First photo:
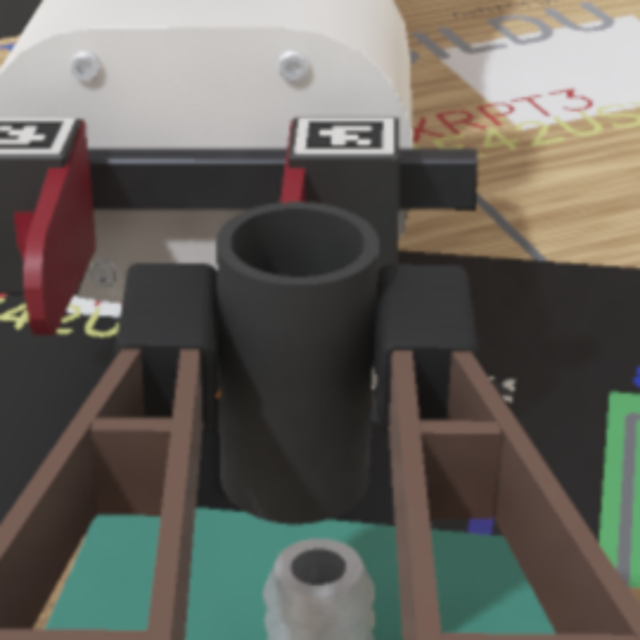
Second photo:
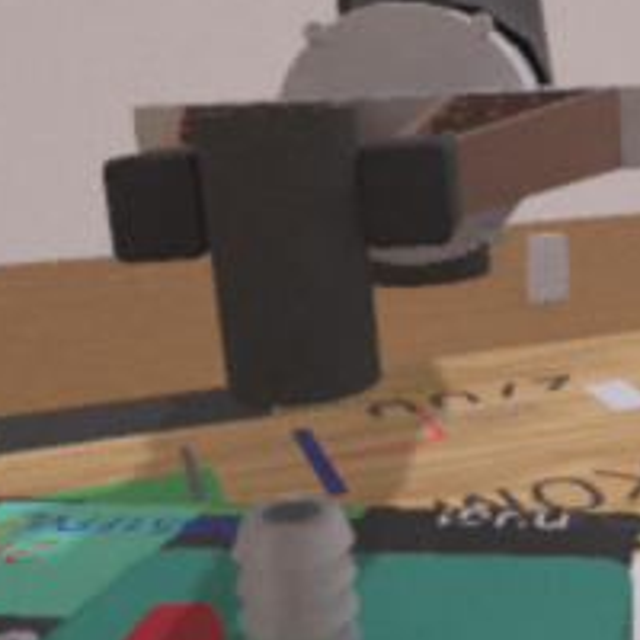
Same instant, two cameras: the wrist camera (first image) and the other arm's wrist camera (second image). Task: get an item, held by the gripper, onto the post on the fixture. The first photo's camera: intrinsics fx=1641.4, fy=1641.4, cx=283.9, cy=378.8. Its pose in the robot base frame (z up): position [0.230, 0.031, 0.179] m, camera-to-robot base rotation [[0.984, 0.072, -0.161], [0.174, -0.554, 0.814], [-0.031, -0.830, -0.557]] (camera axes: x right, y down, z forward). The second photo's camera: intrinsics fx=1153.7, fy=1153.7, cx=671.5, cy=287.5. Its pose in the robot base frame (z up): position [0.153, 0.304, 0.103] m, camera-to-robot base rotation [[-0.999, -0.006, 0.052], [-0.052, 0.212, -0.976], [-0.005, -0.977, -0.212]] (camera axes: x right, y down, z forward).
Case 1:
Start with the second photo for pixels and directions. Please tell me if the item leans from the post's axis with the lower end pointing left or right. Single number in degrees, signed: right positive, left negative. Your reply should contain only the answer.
1.8
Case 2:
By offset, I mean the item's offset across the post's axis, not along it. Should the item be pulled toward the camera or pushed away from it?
pulled
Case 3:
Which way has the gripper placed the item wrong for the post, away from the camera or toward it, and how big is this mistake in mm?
Away from the camera, 0.9 mm.
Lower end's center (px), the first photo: x=294, y=478
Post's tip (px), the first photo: x=318, y=566
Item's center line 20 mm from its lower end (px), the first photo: x=296, y=333
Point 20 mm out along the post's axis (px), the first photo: x=314, y=432
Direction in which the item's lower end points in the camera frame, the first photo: [-0.01, 0.82, 0.58]
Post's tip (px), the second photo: x=291, y=511
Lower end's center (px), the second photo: x=306, y=387
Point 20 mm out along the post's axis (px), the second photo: x=278, y=345
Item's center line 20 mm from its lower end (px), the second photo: x=287, y=214
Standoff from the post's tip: 1.46 cm
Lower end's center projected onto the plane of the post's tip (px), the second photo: x=315, y=505
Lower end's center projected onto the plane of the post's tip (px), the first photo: x=298, y=575
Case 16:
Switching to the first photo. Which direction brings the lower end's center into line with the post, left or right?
Right
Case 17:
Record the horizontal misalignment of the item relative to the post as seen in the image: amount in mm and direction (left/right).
2.5 mm left
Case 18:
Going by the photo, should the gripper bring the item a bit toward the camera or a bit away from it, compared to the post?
A bit away from the camera, 1.4 mm.
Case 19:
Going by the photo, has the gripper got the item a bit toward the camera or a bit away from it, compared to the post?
A bit toward the camera, 1.4 mm.
